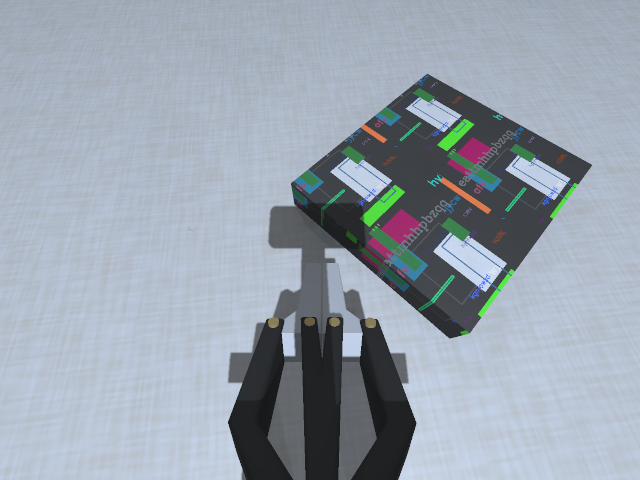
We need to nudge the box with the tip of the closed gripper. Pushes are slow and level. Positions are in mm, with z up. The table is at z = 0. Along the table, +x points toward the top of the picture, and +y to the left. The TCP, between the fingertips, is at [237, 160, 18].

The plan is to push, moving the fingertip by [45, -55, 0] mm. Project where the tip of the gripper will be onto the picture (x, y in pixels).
[405, 209]

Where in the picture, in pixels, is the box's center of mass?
[436, 185]

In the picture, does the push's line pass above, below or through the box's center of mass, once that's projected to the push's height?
Through it

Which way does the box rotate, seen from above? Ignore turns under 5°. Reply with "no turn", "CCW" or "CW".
no turn

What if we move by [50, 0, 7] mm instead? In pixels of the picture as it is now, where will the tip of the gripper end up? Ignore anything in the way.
[321, 197]

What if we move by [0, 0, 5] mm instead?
[322, 272]

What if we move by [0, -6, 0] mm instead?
[333, 275]
